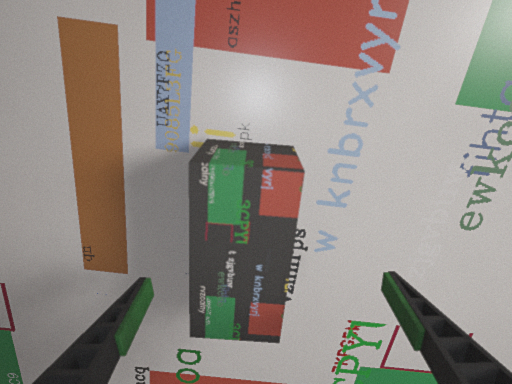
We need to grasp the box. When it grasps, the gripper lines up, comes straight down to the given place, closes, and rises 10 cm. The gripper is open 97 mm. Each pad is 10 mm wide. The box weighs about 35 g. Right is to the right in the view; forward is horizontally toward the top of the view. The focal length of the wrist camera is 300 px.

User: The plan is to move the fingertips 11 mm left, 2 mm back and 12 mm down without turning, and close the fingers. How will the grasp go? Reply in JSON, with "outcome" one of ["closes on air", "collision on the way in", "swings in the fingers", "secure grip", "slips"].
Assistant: {"outcome": "secure grip"}
